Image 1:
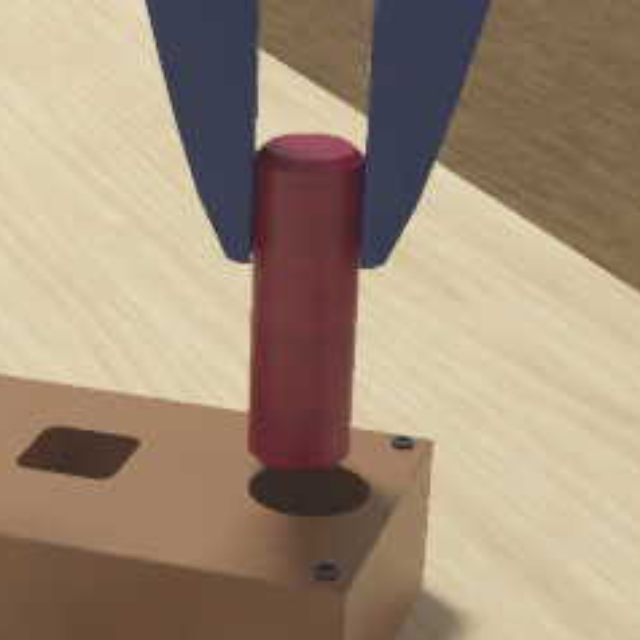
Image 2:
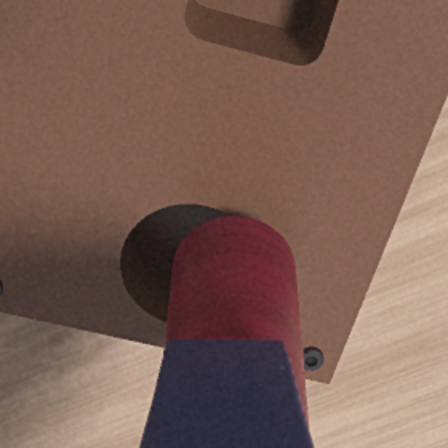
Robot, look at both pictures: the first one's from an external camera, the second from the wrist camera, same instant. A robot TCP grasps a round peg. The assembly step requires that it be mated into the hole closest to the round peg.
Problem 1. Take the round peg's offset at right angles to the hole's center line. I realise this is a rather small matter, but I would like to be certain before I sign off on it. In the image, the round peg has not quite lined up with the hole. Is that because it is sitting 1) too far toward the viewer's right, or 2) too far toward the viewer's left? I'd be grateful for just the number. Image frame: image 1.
2

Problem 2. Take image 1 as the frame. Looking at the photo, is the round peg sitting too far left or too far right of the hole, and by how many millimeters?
Too far left, 2.5 mm

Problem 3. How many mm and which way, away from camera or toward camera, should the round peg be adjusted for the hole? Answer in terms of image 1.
7.7 mm toward the camera.

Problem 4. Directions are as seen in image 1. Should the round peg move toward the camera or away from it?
toward
